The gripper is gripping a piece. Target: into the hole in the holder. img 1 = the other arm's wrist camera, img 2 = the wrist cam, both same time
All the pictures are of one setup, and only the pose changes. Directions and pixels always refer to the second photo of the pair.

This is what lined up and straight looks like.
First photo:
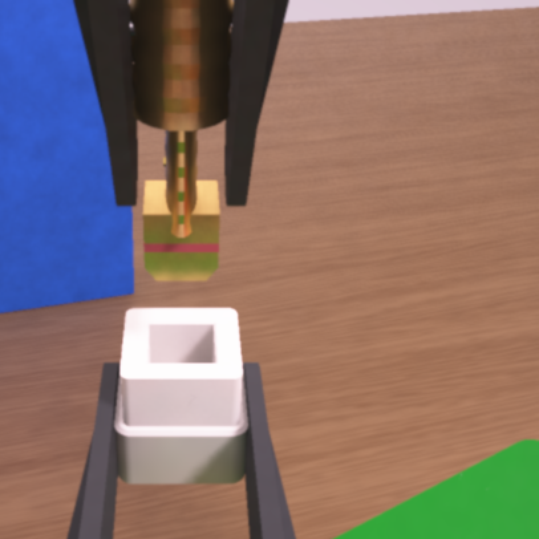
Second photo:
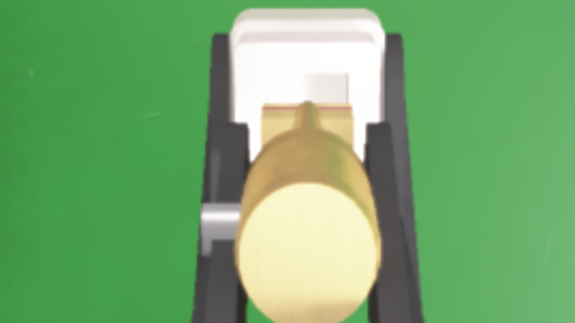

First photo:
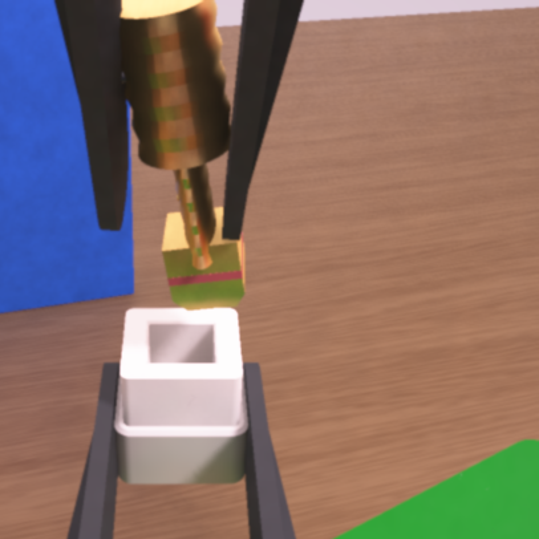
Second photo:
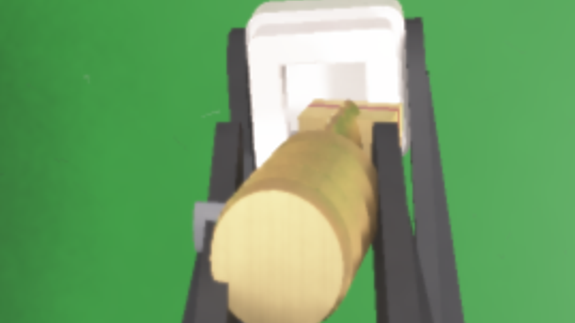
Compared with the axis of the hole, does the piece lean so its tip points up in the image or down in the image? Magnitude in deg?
Up, 1°

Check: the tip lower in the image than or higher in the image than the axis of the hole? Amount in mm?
Lower, 2 mm

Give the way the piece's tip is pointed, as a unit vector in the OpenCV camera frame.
[0.23, -0.20, 0.95]
